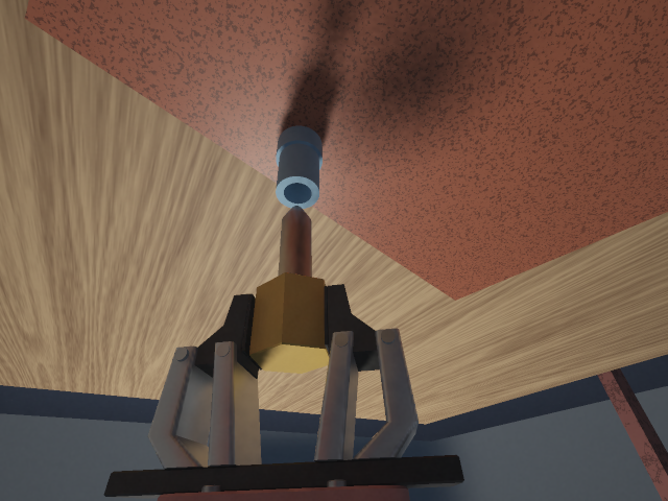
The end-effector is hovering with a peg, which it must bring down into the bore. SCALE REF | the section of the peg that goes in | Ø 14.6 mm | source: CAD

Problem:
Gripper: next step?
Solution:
Shift the peg 2.0 mm farther from the camera. Then slide it straight in.
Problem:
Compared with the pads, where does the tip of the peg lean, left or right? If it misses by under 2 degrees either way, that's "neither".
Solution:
neither
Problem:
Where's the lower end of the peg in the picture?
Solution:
(296, 209)
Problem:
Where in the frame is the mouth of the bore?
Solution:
(297, 193)
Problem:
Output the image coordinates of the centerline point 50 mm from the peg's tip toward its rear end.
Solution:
(294, 295)
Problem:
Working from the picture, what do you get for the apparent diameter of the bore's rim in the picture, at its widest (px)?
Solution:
28 px
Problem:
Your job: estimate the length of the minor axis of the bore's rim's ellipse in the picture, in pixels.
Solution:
21 px
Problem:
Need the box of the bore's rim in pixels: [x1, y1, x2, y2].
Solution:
[283, 182, 311, 203]
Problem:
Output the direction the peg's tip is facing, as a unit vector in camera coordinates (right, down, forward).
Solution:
[-0.05, -0.78, 0.62]
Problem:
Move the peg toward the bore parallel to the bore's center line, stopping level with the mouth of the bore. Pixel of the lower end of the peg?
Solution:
(297, 190)
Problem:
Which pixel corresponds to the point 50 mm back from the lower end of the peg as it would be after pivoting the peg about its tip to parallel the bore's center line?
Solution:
(292, 295)
